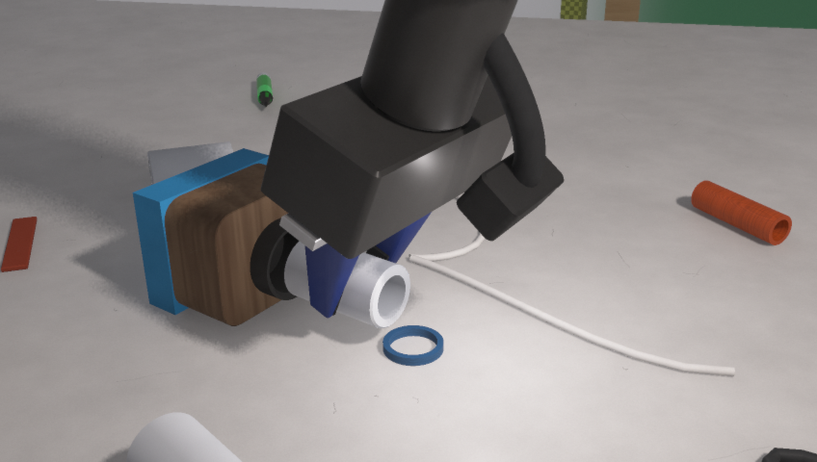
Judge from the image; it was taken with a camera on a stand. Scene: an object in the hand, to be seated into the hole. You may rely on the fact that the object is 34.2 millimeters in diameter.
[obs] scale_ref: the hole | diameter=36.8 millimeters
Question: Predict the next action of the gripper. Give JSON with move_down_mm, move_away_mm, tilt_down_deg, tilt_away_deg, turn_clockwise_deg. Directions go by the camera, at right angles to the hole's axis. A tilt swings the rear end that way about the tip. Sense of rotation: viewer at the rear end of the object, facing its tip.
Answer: {"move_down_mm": -0.1, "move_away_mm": 0.9, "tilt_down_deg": 0, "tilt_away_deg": 0, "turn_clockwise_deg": 0}

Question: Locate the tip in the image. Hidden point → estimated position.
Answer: [305, 266]

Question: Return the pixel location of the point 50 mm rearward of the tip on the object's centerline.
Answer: [377, 292]

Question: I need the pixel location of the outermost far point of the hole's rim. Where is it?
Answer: [314, 268]

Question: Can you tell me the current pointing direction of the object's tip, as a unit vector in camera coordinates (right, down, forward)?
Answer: [-0.81, -0.25, 0.53]

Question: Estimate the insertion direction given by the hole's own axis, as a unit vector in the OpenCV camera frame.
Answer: [-0.81, -0.25, 0.53]

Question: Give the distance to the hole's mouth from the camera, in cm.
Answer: 50.3 cm

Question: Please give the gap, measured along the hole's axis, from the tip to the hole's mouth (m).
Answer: 0.009 m

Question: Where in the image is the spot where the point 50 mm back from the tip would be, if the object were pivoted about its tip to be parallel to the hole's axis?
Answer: [378, 292]

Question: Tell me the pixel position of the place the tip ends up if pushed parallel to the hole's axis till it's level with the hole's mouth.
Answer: [294, 261]

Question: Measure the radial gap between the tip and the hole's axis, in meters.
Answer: 0.001 m
